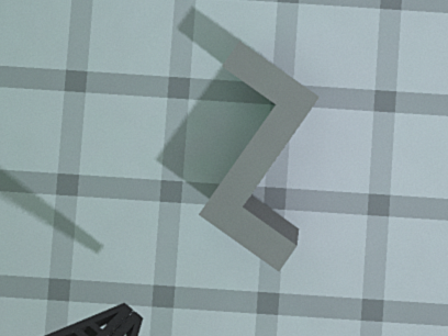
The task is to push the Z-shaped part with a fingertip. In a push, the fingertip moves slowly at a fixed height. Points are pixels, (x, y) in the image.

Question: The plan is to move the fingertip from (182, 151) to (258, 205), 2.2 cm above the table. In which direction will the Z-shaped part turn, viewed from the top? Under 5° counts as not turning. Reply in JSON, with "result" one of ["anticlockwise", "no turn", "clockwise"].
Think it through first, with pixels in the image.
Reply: In the image, it goes mostly right.
The center of mass is at (262, 152).
The push's line passes below the center of mass.
Pushing right, below the center of mass, turns it counterclockwise.
Answer: {"result": "anticlockwise"}
